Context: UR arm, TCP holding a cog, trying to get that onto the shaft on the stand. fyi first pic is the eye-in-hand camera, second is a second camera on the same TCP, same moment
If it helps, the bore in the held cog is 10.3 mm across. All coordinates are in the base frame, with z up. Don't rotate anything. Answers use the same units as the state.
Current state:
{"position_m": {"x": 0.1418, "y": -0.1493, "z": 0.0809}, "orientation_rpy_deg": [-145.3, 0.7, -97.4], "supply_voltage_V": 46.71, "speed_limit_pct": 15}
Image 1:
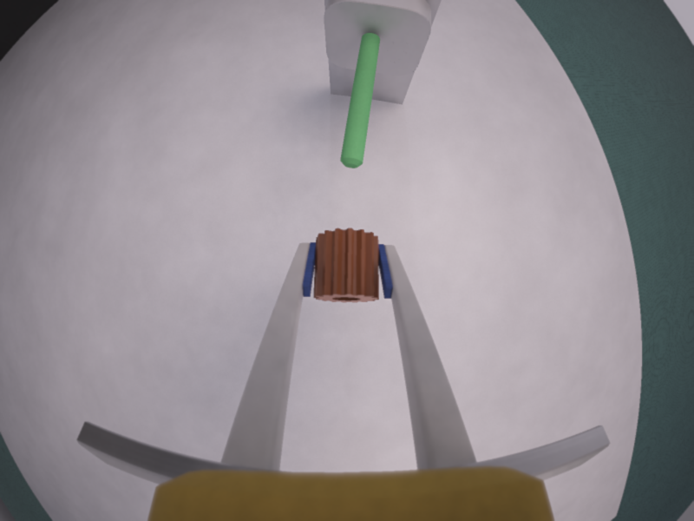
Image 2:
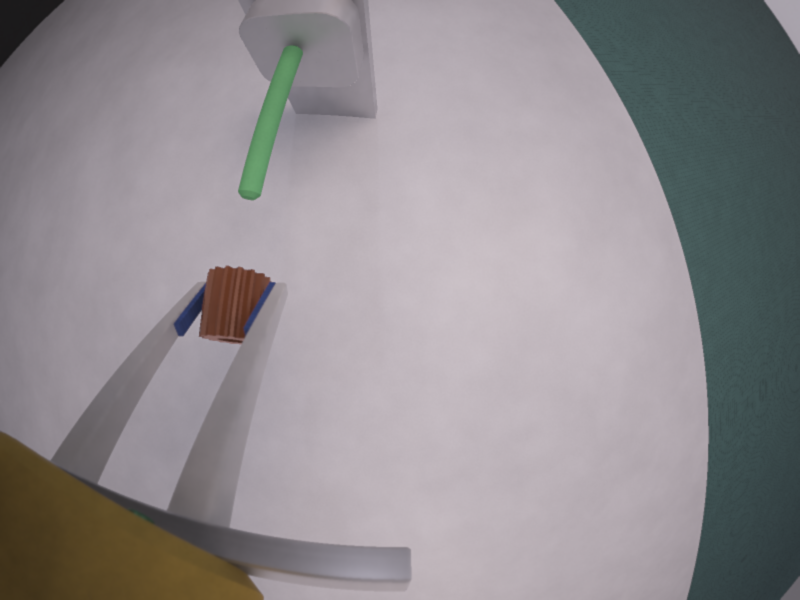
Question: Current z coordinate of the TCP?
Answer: 0.0809 m
